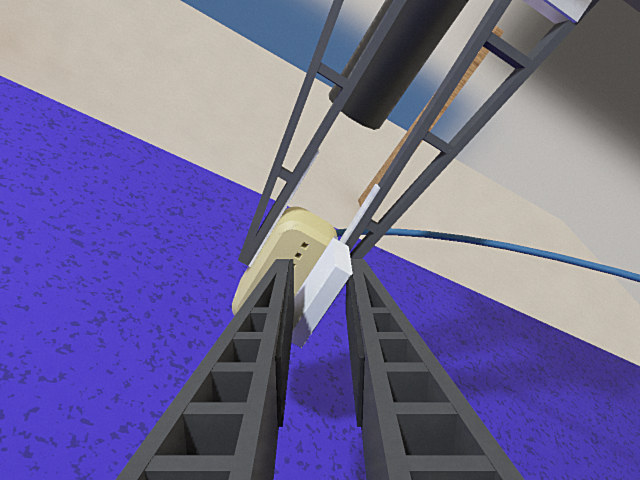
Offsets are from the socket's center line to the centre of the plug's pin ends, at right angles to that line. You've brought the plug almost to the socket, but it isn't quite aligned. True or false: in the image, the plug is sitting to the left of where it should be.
False
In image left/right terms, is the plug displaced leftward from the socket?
No
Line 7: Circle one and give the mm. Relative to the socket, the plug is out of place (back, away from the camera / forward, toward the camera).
Forward, toward the camera, 4.3 mm
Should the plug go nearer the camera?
No
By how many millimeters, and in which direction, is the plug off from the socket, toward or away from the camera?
4.3 mm toward the camera
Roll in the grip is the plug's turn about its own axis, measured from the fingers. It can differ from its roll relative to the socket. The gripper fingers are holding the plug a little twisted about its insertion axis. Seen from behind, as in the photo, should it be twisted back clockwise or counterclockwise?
Counterclockwise
